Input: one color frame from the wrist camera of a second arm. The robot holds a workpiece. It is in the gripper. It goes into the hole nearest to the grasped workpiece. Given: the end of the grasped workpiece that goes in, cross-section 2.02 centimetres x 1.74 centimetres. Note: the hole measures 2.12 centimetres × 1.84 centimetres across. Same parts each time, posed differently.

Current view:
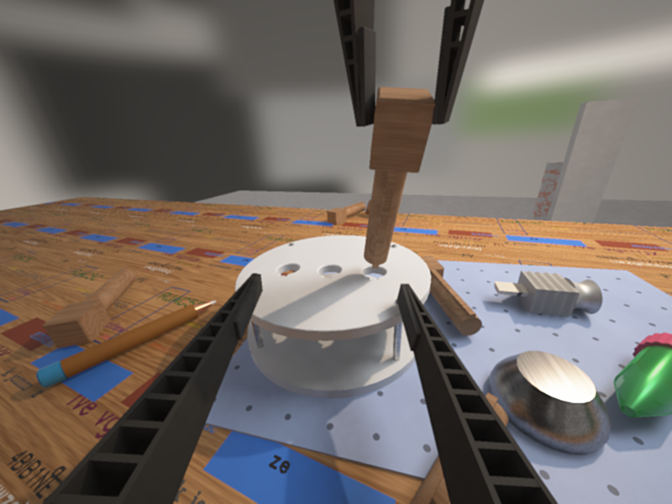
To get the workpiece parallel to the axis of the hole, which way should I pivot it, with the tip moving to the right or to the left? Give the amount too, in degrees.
Right, 7 degrees
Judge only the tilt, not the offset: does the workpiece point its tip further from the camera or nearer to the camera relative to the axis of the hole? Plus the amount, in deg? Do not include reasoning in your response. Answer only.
Further, 20 degrees
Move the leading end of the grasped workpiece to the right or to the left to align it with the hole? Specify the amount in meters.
Left, 0.0010 m
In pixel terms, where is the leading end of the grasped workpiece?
[375, 256]
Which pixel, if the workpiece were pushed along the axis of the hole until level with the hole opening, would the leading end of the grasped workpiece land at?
[375, 273]

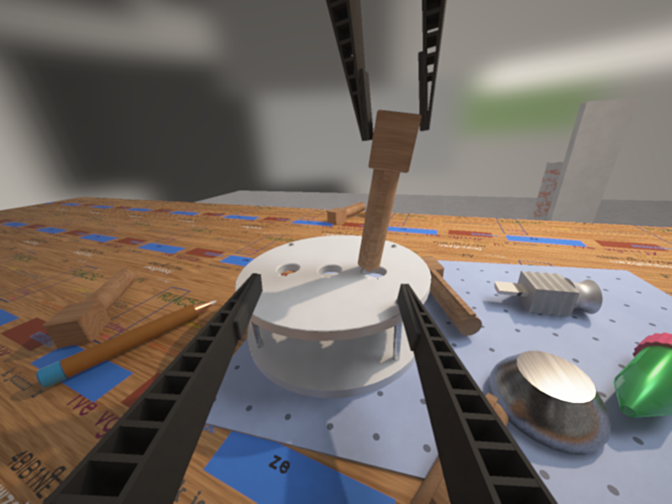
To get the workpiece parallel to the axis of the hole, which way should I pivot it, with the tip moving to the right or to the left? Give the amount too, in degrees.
Right, 10 degrees
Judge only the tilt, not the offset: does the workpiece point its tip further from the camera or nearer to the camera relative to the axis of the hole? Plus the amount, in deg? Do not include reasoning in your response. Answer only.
Further, 1 degree
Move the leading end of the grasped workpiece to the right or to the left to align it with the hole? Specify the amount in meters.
Right, 0.0040 m
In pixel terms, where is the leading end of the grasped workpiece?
[368, 264]
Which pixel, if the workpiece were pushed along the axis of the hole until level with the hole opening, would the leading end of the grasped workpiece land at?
[368, 269]
